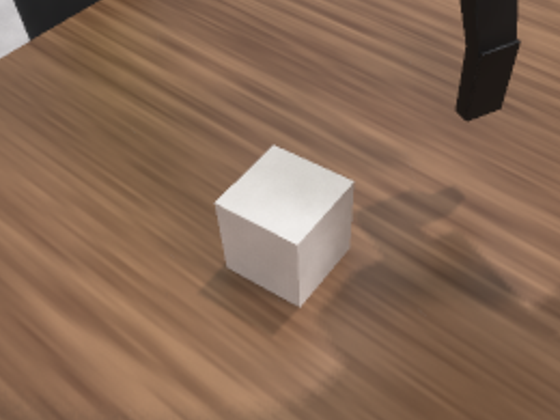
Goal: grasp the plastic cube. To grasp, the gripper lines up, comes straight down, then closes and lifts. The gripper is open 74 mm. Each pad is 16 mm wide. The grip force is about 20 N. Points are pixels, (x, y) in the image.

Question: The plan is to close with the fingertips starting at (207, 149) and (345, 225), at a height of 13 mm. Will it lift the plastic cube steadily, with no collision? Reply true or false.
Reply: false
